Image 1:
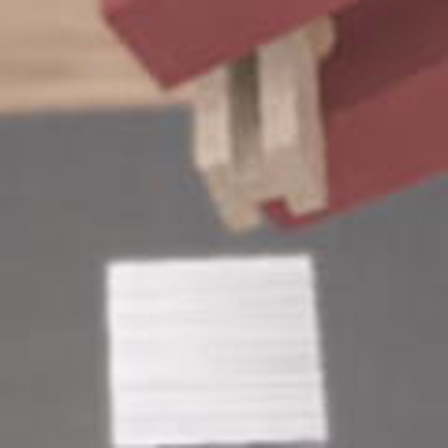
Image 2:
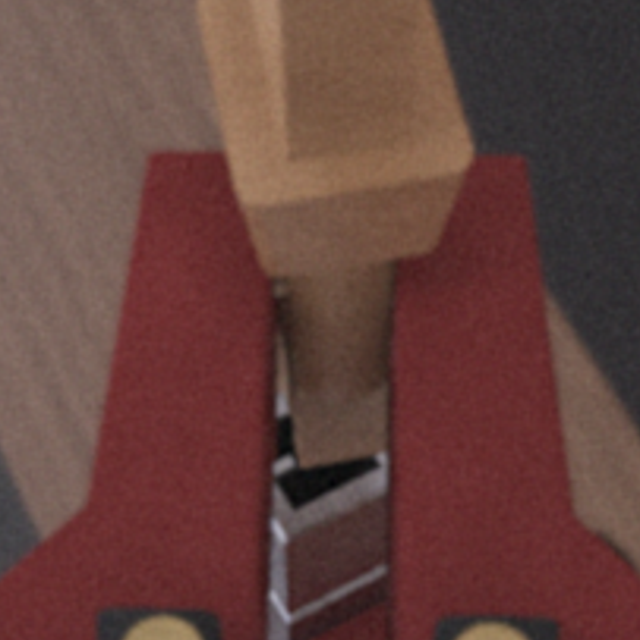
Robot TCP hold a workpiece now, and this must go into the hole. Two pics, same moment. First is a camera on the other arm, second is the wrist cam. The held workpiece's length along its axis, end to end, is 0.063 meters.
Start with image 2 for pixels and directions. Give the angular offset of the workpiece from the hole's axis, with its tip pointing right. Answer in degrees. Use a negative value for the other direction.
1

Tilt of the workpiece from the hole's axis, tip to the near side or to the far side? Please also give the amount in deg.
Far side, 1 degree

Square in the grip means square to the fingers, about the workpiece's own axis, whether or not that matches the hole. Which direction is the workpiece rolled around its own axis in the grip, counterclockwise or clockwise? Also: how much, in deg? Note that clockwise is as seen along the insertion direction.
Counterclockwise, 12 degrees

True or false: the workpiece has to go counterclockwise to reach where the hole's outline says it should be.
True.

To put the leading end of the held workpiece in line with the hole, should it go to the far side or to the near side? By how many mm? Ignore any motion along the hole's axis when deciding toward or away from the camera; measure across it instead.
Far side, 3.7 mm

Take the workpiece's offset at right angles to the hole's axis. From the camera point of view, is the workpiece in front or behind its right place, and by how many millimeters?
In front, 3.7 mm
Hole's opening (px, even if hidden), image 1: (209, 321)
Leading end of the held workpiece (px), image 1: (263, 188)
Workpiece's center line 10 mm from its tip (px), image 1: (256, 80)
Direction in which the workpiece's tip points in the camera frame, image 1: [0.02, 0.85, -0.52]
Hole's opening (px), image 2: (313, 450)
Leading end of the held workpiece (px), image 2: (336, 422)
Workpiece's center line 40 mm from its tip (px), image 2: (331, 110)
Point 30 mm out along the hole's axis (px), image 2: (309, 248)
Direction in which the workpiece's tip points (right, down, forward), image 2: [0.03, 0.52, 0.85]
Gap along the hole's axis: 11.4 mm
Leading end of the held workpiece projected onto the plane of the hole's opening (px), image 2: (336, 489)
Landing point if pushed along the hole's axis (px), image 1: (273, 317)

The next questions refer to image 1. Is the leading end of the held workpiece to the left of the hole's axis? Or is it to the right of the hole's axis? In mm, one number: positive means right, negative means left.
4.2

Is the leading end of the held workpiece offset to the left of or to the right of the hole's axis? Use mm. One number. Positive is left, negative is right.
-4.2
